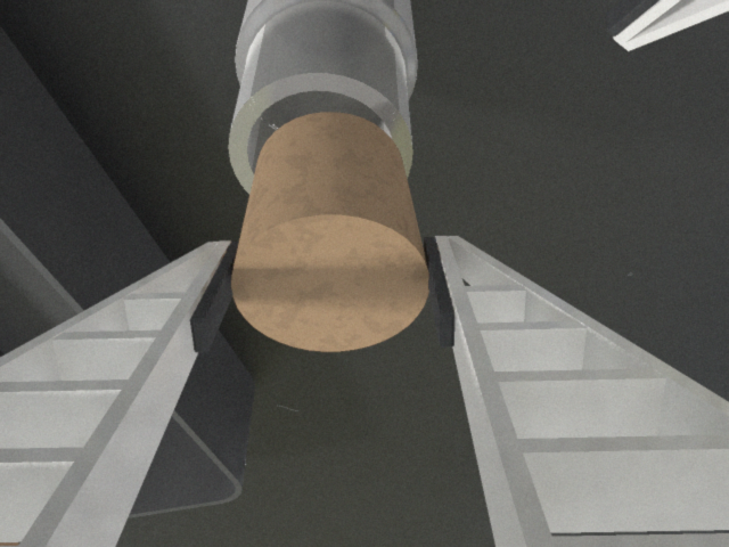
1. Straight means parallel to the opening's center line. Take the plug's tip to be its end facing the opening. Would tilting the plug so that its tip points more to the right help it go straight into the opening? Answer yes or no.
yes

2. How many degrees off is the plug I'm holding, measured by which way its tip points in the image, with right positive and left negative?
-1.8°

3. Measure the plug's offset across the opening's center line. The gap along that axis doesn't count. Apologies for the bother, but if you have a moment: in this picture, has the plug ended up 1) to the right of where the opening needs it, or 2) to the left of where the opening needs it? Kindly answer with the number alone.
1

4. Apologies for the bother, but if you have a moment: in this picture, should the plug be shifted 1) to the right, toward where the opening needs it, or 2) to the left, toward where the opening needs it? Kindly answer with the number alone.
2

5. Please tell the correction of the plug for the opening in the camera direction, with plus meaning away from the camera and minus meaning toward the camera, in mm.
+3.7 mm

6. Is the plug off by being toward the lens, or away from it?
Toward the lens, 3.7 mm.
